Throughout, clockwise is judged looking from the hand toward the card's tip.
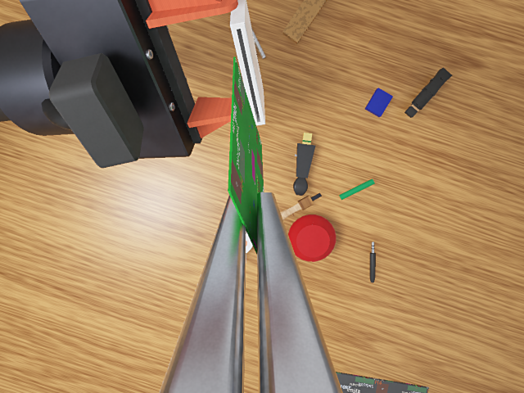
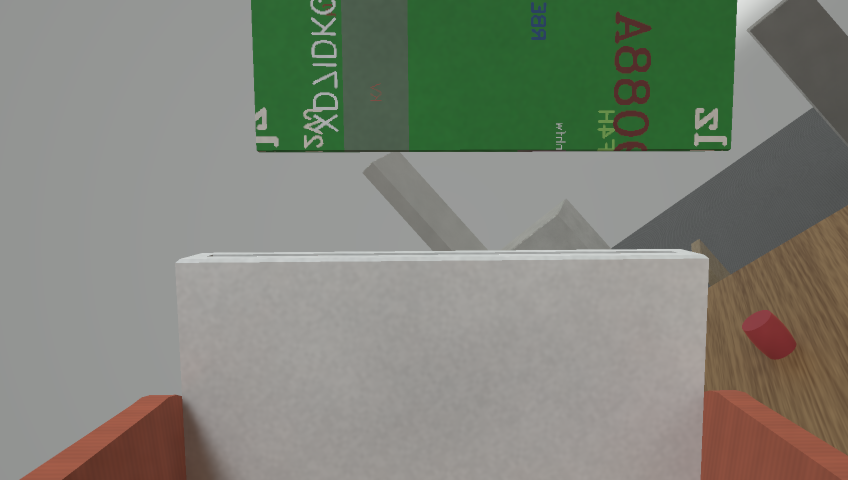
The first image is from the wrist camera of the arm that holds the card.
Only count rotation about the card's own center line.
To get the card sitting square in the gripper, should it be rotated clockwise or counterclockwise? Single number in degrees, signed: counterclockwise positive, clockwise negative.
-15
